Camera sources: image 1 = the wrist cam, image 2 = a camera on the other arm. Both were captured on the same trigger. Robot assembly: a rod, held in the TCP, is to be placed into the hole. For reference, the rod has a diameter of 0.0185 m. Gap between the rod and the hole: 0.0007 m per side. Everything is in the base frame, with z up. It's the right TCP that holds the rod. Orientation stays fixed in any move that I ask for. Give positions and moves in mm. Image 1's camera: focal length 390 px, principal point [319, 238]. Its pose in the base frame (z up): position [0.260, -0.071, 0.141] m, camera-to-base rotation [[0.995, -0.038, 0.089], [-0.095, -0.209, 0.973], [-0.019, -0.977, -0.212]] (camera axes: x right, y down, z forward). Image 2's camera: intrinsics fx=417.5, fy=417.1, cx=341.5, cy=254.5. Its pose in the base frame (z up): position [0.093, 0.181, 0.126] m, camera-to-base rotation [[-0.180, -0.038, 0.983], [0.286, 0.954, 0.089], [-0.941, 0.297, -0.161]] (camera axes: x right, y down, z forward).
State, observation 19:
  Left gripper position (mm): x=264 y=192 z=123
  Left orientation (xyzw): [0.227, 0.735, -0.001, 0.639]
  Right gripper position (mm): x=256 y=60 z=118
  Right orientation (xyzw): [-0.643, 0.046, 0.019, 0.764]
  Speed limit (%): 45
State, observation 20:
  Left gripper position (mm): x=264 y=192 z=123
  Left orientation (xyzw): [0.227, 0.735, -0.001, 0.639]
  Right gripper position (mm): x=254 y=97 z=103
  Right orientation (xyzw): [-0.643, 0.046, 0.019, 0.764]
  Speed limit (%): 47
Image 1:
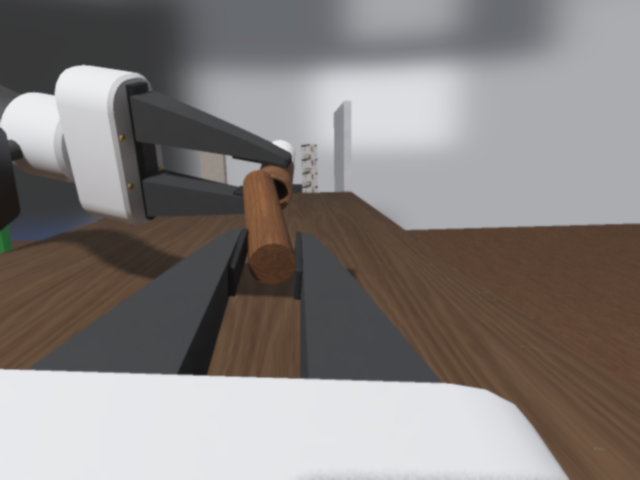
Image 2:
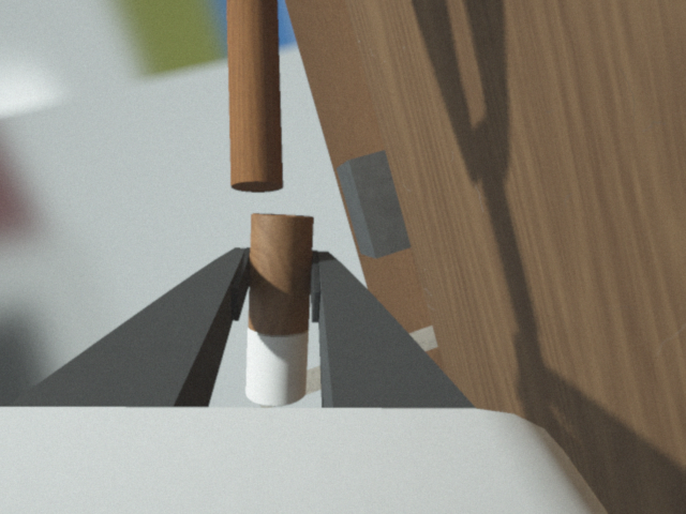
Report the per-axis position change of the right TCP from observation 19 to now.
x=-2 y=37 z=-15

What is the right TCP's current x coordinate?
254

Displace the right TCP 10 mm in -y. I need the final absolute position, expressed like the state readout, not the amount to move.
x=254 y=87 z=103

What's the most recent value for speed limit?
47%
